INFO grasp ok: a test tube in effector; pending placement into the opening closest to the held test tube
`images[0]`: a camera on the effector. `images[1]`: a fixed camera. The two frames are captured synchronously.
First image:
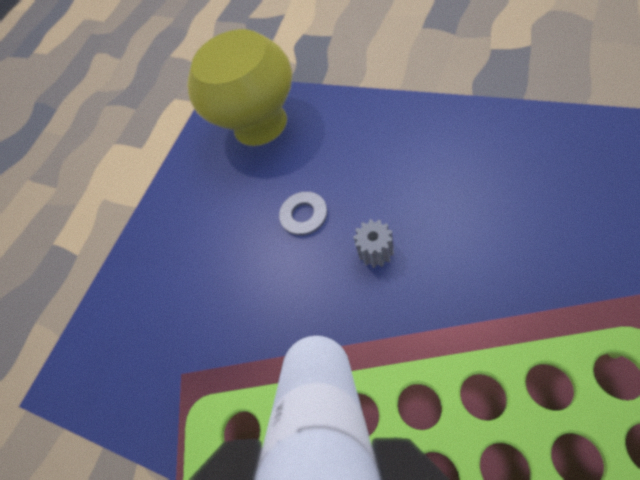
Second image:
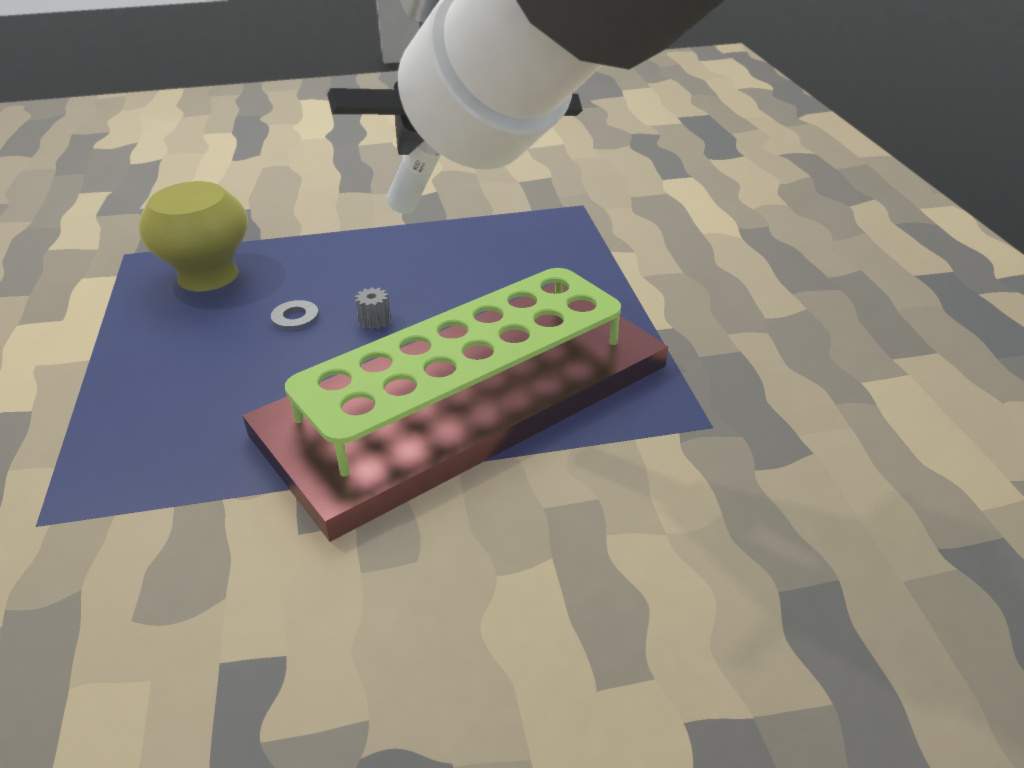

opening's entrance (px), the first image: [357, 415]
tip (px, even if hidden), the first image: [316, 367]
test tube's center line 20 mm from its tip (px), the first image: [316, 403]
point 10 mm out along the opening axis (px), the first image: [354, 413]
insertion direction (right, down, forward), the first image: [0.21, 0.46, 0.86]
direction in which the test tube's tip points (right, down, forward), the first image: [-0.01, -0.02, 1.00]
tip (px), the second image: [400, 202]
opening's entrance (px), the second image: [415, 344]
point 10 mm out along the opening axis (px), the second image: [413, 330]
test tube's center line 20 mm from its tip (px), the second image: [412, 177]
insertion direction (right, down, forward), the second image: [0.02, 0.78, 0.62]
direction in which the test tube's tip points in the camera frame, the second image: [-0.39, 0.47, 0.79]
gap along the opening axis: 88.4 mm
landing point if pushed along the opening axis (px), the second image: [415, 341]
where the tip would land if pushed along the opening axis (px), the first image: [360, 406]
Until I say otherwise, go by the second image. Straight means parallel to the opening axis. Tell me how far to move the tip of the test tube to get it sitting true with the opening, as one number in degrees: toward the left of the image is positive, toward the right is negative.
-21°
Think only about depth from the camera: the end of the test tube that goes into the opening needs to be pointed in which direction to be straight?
Toward the camera
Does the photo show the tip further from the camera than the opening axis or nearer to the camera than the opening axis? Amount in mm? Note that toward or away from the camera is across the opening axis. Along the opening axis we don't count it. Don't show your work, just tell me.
3.8 mm further
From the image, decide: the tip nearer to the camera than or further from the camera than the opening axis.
further
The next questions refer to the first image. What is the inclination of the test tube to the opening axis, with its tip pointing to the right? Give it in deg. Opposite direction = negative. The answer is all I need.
-11
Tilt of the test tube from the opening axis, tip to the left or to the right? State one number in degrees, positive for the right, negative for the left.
-11
